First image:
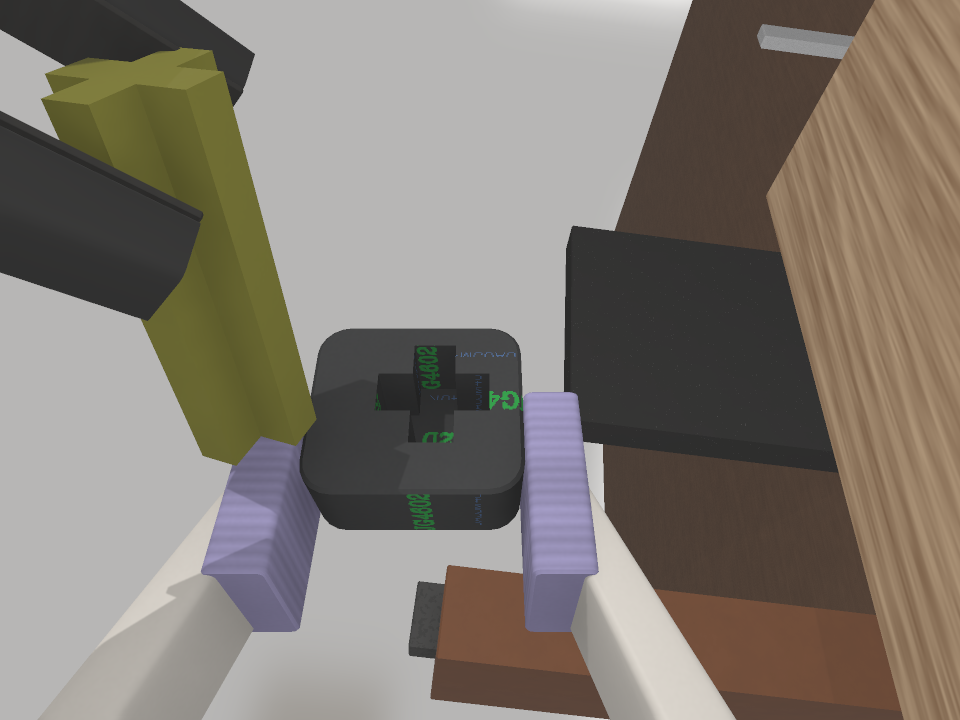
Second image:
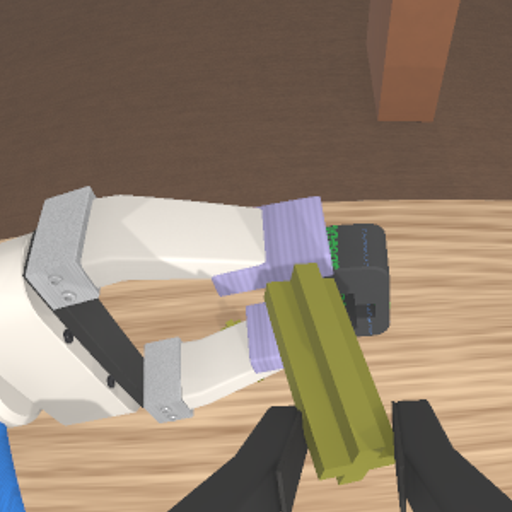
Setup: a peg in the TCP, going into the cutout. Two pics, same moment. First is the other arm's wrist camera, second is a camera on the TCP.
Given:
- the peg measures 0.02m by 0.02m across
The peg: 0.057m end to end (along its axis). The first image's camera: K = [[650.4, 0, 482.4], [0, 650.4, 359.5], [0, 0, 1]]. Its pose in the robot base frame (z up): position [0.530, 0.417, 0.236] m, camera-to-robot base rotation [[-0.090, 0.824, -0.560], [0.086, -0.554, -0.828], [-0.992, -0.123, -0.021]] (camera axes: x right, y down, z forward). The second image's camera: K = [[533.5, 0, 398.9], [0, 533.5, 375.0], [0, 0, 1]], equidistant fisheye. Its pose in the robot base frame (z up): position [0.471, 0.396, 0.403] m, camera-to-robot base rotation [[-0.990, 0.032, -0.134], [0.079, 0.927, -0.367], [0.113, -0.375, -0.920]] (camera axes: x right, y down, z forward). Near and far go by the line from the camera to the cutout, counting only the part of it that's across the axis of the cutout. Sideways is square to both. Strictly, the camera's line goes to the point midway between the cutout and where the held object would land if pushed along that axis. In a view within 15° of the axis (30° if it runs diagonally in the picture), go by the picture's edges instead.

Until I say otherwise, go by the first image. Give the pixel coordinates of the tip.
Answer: (256, 418)

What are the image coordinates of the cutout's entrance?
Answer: (433, 391)

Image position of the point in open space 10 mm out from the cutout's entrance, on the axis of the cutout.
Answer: (429, 362)

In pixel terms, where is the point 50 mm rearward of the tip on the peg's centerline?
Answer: (153, 129)

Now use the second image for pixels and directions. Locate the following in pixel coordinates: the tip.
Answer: (298, 287)

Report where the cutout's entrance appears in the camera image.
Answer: (343, 312)

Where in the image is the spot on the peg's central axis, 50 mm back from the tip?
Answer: (351, 442)

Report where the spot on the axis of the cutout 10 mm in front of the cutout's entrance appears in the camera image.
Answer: (344, 337)

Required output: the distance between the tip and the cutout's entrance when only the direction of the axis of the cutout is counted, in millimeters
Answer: 10 mm

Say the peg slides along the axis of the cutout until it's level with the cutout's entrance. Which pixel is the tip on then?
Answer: (299, 261)

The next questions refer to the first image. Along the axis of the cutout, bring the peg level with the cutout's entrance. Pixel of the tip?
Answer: (270, 443)

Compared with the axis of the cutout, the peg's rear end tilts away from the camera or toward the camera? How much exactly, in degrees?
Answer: Away, 15°

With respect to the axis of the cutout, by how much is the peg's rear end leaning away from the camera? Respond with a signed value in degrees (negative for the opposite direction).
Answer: +15

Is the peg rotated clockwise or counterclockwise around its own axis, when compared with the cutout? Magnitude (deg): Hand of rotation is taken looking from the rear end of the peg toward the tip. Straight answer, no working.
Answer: Clockwise, 20°

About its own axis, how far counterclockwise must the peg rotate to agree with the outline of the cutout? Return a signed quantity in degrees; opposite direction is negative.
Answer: +20

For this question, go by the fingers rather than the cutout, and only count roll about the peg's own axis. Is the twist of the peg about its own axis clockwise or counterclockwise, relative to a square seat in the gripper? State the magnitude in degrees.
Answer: Clockwise, 20°

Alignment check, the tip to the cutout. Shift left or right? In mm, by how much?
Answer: Right, 31 mm

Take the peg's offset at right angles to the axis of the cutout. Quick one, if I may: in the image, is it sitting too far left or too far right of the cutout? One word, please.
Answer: left

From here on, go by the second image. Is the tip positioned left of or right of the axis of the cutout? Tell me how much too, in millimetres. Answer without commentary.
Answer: Left, 14 mm

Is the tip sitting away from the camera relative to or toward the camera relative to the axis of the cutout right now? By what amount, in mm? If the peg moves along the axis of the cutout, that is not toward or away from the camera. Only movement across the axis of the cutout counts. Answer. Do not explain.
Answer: Toward, 28 mm

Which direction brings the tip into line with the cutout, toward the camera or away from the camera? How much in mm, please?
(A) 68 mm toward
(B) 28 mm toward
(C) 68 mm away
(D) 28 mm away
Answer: D
